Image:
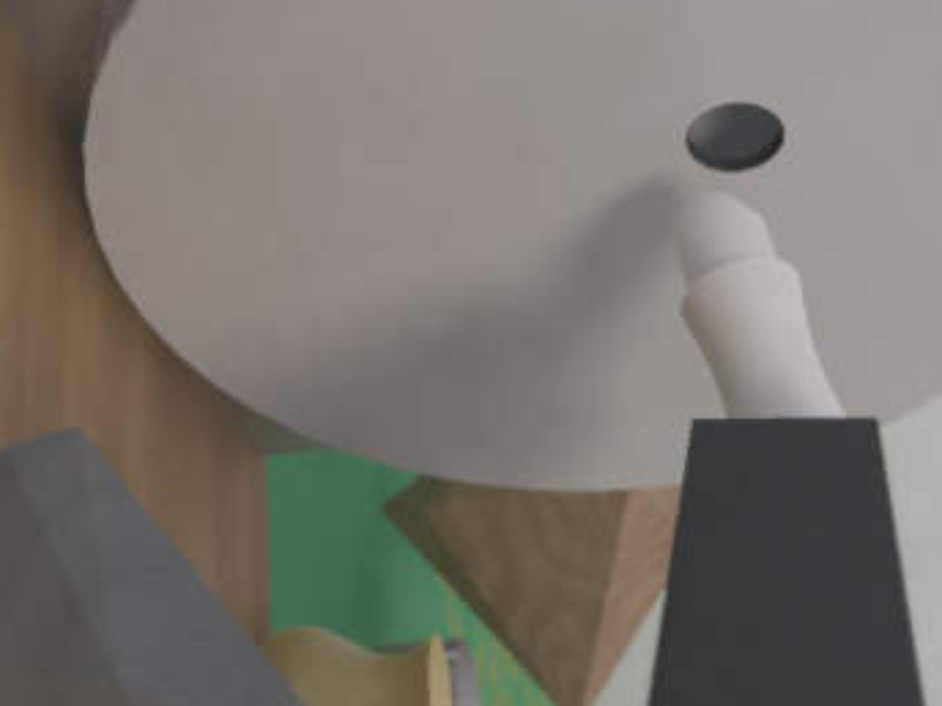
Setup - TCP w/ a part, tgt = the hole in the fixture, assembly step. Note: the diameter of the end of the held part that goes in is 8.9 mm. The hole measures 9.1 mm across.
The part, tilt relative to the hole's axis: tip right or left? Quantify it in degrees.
left, 11°
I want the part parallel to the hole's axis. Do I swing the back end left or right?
left
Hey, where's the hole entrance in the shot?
(735, 138)
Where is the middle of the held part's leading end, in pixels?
(710, 210)
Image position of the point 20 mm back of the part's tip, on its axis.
(770, 380)
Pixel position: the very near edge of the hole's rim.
(732, 105)
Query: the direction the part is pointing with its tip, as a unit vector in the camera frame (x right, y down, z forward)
[-0.29, -0.85, 0.44]
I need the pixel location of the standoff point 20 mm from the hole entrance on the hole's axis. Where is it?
(755, 302)
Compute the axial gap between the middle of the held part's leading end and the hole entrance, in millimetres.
8.5 mm
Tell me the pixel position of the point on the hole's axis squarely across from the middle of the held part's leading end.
(743, 205)
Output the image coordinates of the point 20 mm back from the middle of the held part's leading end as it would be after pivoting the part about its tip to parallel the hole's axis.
(729, 384)
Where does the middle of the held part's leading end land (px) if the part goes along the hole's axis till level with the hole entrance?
(703, 143)
